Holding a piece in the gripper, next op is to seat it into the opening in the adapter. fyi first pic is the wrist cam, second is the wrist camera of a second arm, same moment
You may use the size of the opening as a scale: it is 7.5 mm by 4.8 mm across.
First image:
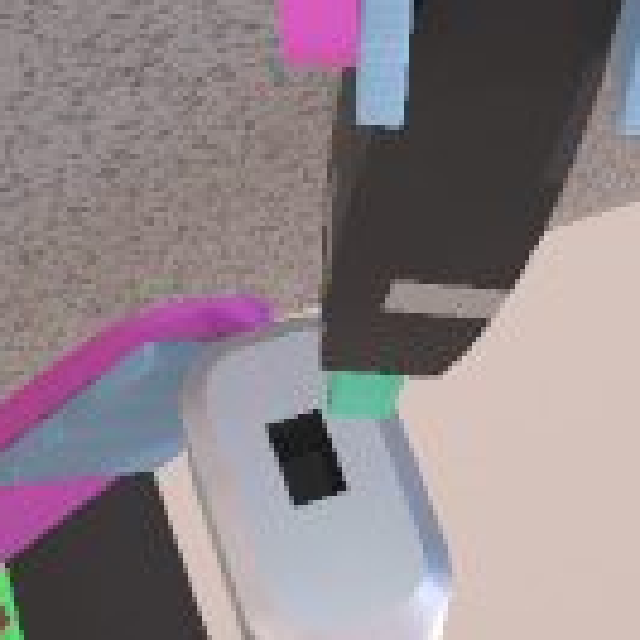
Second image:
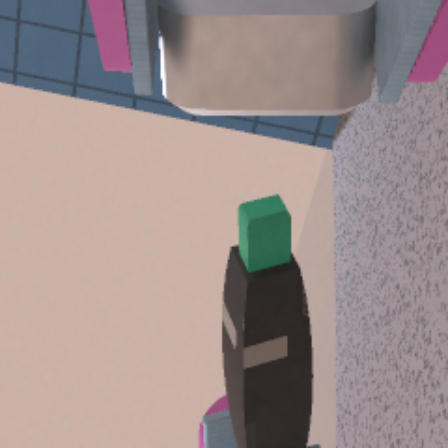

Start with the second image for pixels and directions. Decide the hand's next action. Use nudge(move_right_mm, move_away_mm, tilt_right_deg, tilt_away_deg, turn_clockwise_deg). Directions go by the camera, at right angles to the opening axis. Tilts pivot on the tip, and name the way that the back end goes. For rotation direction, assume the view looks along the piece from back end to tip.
nudge(2.2, -3.3, 0, -7, -21)

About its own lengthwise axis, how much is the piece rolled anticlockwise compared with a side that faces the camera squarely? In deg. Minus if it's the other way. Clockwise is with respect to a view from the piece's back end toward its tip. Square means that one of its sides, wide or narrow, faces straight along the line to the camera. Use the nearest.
-20
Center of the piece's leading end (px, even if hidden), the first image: (357, 375)
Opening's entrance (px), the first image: (306, 457)
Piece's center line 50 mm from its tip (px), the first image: (481, 28)
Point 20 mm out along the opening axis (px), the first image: (306, 373)
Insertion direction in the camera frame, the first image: [-0.01, 0.48, 0.88]
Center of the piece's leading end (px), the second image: (264, 206)
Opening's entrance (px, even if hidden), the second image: (277, 92)
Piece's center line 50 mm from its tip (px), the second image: (267, 405)
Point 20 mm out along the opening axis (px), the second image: (278, 208)
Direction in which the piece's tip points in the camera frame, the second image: [-0.05, -0.84, -0.54]
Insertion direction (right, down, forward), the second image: [-0.03, -0.90, -0.43]
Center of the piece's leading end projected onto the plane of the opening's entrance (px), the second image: (262, 81)
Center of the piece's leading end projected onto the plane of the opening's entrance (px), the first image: (353, 469)

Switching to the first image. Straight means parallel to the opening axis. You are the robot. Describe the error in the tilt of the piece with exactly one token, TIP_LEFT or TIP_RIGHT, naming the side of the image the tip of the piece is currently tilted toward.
TIP_LEFT

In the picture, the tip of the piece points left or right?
left

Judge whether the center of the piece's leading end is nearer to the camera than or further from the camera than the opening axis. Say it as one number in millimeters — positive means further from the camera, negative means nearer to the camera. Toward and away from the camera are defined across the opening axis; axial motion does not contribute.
-0.9
